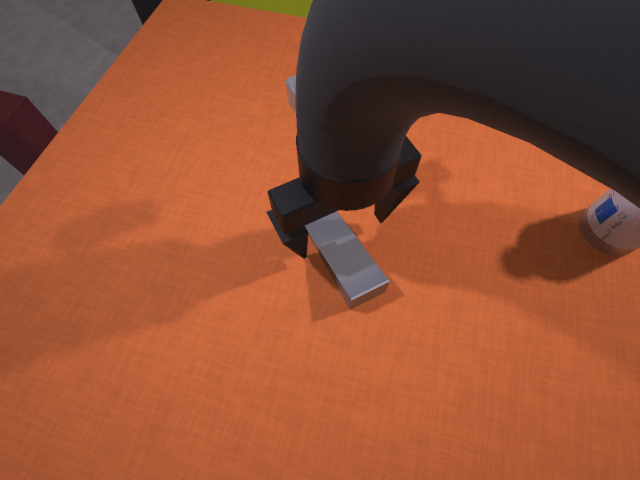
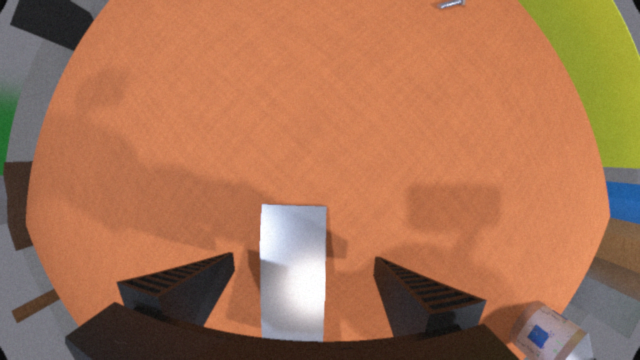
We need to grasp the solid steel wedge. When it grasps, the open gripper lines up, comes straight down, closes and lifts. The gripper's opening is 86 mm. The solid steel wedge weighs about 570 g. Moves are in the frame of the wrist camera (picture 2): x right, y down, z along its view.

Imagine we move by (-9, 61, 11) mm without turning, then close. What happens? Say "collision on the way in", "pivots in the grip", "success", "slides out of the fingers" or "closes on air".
success
